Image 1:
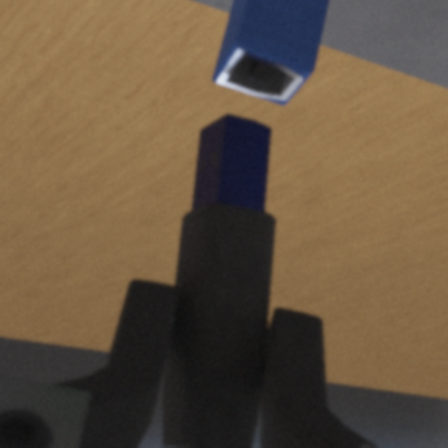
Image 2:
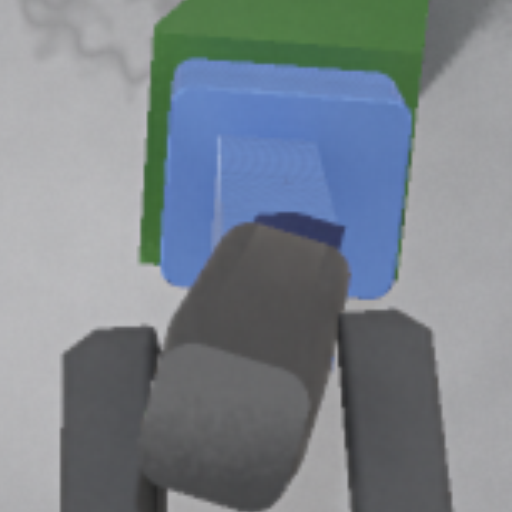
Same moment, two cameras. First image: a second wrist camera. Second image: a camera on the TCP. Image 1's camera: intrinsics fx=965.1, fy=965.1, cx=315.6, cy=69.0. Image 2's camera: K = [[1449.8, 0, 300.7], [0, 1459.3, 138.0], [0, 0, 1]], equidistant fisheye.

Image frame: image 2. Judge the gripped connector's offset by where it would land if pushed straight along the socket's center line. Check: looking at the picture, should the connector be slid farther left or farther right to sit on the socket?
Farther left

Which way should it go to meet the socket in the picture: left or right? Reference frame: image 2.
Left

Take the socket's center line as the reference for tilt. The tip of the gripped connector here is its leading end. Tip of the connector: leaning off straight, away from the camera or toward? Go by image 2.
Away

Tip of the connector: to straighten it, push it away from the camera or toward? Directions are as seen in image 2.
Toward

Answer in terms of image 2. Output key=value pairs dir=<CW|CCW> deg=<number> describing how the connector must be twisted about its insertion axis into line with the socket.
dir=CCW deg=11

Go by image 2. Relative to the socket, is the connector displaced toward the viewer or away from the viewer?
Toward the viewer

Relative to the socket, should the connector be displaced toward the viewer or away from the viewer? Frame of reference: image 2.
Away from the viewer

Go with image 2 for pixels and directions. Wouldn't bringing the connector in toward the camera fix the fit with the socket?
No

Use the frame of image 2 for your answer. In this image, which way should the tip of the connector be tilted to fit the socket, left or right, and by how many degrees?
Left, 8 degrees

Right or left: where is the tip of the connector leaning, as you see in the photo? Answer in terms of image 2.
right
